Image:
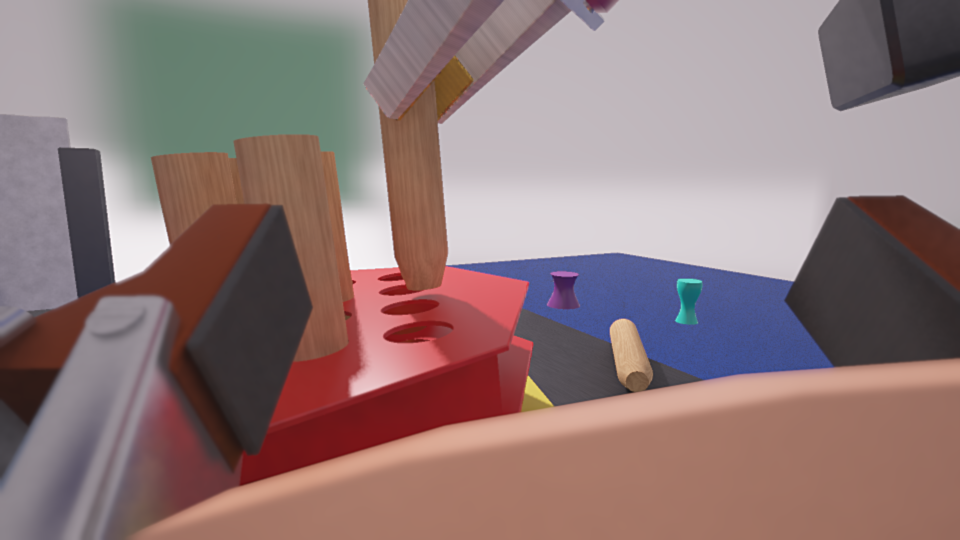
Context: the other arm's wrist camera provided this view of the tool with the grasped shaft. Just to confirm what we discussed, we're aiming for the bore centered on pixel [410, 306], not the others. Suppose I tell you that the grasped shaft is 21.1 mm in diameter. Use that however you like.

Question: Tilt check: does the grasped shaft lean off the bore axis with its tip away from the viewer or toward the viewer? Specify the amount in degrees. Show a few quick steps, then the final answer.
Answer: If it were straight, the grasped shaft would be seen about 78° from end-on
It's seen about 79° from end-on
Its back end leans 79 - 78 = 1° away from the viewer, so its tip points toward the viewer
So: 1° toward
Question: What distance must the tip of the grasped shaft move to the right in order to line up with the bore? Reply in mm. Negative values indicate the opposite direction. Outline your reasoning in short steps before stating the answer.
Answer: Tip at (424, 286), bore at (410, 306)
Gap along the axis ≈ 3.7 mm
Pushed straight in, it lands at (425, 295)
Its miss has a component of 16.6 px to the right
Scale that way ≈ 2.68 px/mm
Offset = 16.6 / 2.68 = 6.2 mm
So: -6.2
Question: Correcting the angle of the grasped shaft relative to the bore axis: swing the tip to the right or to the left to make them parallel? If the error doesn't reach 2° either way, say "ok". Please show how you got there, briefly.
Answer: Tip at (424, 286)
50 mm back along its center line: (412, 155)
If it were straight, that would be at (409, 155)
The difference has a component of 2.5 px to the right
At about 2.7 px/mm, that's 2.5 / 2.7 = 0.9 mm
Its back end leans asin(0.9 / 50) = 1° that way, so its tip points to the left
So: ok
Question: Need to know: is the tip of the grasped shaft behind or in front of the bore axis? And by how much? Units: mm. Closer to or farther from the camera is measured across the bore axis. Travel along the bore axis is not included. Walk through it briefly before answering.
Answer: Tip at (424, 286), bore at (410, 306)
Gap along the axis ≈ 3.7 mm
Pushed straight in, it lands at (425, 295)
Its miss has a component of 9.1 px away from the viewer
Scale that way ≈ 0.63 px/mm
Offset = 9.1 / 0.63 = 14.4 mm
So: 14.4 mm behind
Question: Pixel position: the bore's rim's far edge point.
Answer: (409, 299)
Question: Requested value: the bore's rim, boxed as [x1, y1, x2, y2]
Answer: [380, 299, 439, 315]
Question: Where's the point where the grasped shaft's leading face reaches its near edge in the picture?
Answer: (425, 290)
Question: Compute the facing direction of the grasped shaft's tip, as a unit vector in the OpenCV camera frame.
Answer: [0.07, 0.98, 0.17]
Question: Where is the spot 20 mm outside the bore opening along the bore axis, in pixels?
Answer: (403, 252)
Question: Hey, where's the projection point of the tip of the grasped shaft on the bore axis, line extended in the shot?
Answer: (408, 297)
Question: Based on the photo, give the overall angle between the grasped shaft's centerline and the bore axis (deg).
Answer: 1
